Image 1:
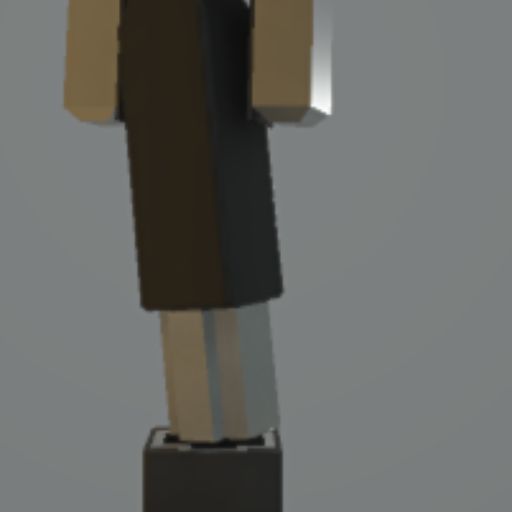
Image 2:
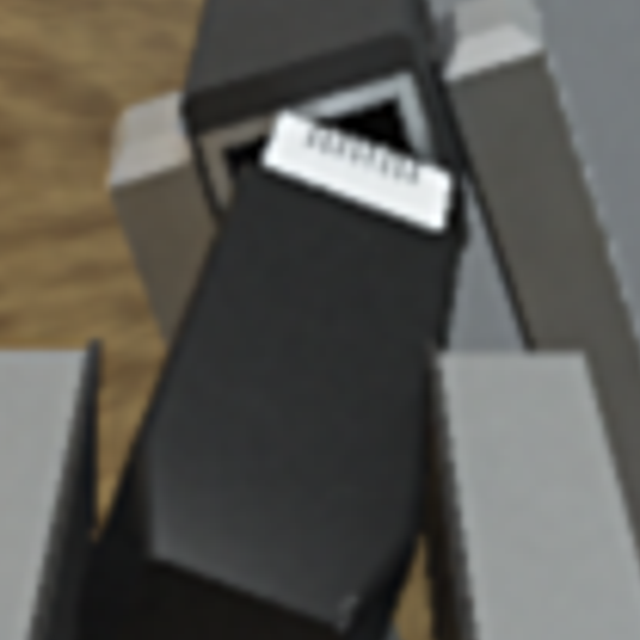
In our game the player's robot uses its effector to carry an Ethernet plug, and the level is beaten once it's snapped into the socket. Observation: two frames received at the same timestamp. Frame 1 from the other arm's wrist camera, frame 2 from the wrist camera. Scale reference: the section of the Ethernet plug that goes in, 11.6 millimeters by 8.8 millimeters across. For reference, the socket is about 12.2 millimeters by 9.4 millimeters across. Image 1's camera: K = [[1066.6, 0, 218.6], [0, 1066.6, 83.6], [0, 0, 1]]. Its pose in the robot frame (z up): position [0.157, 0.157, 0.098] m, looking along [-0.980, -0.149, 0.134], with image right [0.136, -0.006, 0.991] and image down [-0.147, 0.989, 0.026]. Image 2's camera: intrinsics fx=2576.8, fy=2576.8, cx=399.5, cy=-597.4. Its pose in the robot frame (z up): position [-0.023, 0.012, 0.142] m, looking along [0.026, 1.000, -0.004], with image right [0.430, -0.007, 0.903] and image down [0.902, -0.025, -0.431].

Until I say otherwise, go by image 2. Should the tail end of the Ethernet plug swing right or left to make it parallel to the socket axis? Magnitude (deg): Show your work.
Tip at (349, 189)
50 mm back along its center line: (236, 601)
If it were straight, that would be at (339, 573)
The difference has a component of 101.7 px left
At about 21.82 px/mm, that's 101.7 / 21.82 = 4.7 mm
Its tail end leans asin(4.7 / 50) = 5° that way, so its tip points right
Final answer: Right, 5°
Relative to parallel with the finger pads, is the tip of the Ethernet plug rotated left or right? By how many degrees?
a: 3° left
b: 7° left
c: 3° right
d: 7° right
d
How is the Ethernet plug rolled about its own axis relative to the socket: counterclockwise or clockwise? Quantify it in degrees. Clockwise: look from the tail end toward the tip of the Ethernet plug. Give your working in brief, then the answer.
Across its tip, its midline runs from (266, 157) to (433, 220)
Matched to the socket, that would run from (265, 211) to (434, 166)
So it's rolled about 36° clockwise
Final answer: Clockwise, 36°
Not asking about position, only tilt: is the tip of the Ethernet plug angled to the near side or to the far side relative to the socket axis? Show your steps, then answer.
If it were straight, the Ethernet plug would be seen about 20° from end-on
It's seen about 22° from end-on
Its tail end leans 22 - 20 = 2° to the far side, so its tip points to the near side
Final answer: Near side
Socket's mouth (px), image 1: (213, 439)
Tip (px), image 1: (225, 432)
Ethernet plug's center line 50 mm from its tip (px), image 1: (186, 21)
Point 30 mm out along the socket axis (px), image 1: (214, 188)
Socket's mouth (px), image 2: (324, 173)
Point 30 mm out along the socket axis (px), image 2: (314, 365)
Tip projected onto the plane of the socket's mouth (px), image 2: (350, 183)
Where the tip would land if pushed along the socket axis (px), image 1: (225, 441)
